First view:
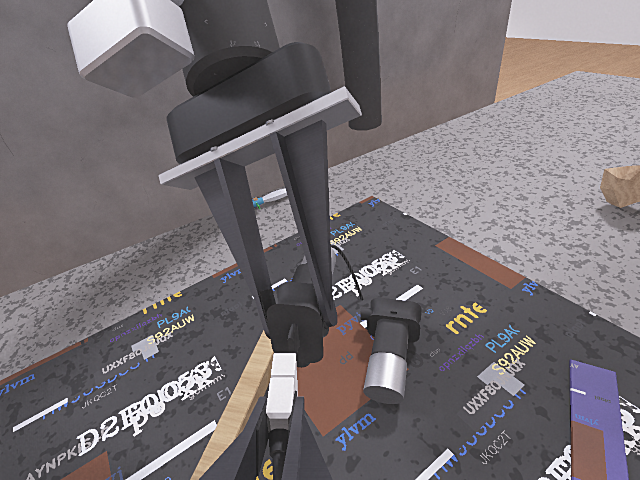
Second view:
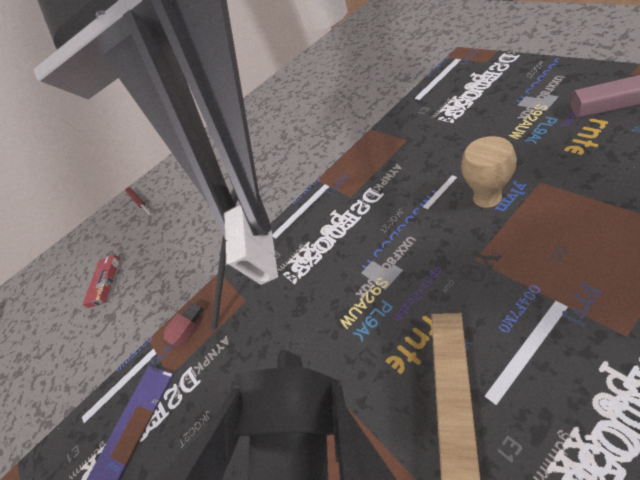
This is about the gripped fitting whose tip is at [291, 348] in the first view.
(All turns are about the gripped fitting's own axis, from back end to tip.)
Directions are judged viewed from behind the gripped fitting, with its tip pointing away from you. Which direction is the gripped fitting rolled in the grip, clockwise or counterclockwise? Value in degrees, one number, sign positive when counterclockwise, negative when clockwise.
23
